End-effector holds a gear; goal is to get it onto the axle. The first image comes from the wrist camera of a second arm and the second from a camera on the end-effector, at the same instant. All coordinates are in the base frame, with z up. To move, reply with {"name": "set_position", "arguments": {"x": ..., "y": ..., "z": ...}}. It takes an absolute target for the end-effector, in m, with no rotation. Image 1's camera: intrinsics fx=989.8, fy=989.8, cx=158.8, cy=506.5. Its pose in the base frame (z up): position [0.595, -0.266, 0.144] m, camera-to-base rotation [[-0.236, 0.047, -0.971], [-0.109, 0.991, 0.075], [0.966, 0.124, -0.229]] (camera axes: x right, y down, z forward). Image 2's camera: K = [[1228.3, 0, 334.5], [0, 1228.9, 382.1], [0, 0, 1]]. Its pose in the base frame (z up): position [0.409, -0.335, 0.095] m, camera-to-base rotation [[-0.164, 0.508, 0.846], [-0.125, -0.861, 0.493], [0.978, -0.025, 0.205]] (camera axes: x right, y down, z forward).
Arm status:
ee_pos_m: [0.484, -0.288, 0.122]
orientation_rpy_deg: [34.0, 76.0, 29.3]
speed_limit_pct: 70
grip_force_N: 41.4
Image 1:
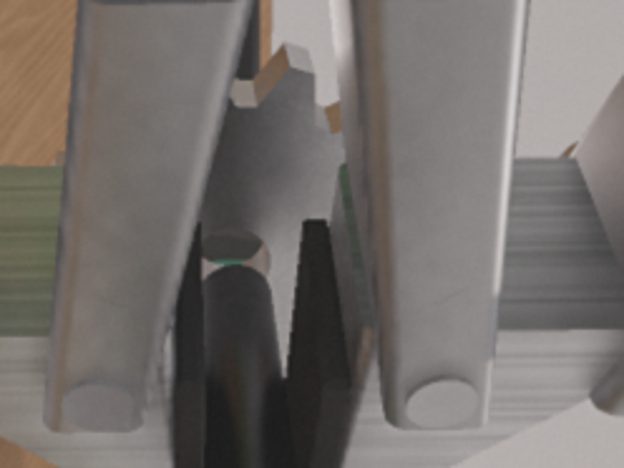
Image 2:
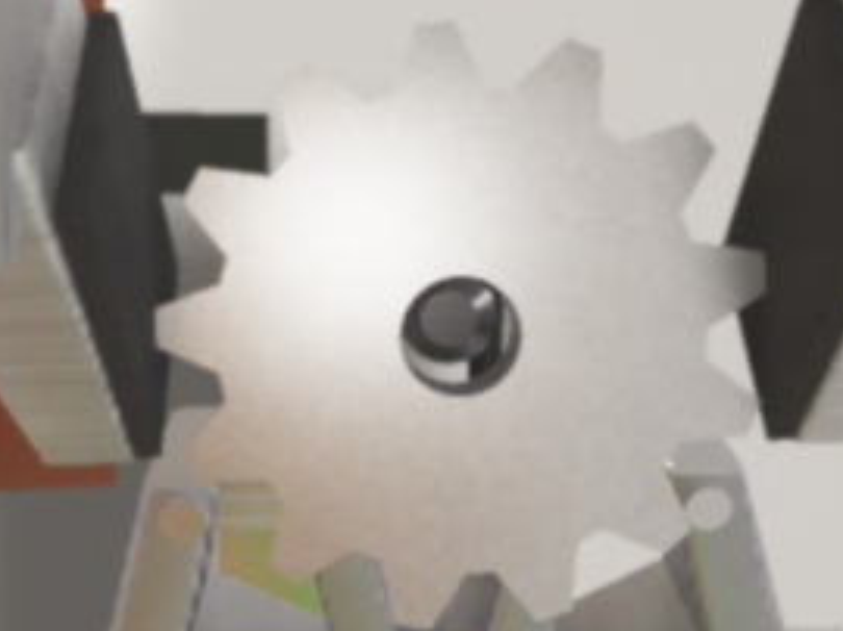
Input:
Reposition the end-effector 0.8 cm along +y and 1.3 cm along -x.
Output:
{"name": "set_position", "arguments": {"x": 0.471, "y": -0.280, "z": 0.122}}

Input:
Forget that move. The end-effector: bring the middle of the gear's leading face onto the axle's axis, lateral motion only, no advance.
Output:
{"name": "set_position", "arguments": {"x": 0.484, "y": -0.288, "z": 0.122}}
